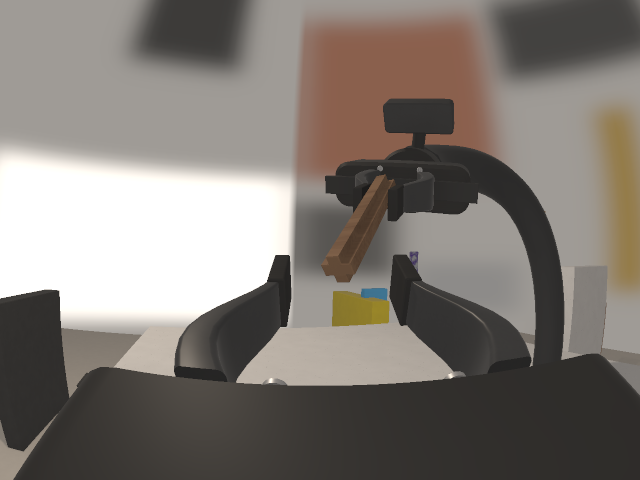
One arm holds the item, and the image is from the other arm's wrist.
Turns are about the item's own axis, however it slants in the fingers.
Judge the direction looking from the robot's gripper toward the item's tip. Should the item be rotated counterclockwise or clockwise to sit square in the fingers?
counterclockwise
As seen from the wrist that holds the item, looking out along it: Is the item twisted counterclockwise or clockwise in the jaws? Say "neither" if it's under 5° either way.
clockwise
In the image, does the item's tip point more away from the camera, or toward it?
toward
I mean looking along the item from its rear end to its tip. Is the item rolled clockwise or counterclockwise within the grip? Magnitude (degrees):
14° clockwise
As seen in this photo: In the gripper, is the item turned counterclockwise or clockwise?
counterclockwise
